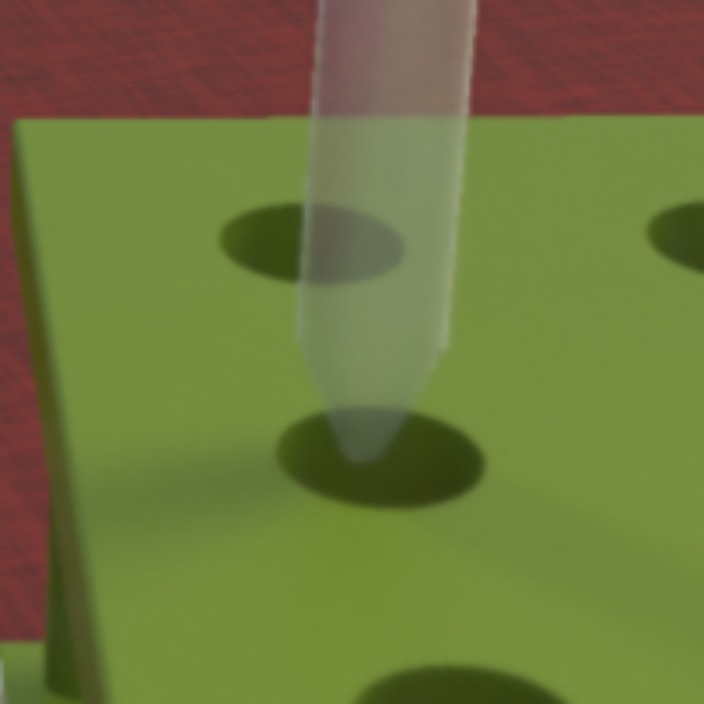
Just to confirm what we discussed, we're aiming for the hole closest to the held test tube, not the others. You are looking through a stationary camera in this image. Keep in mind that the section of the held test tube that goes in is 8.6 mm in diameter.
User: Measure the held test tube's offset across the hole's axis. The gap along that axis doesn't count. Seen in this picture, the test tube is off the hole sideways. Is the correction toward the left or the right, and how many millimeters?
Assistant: Toward the right, 1 mm
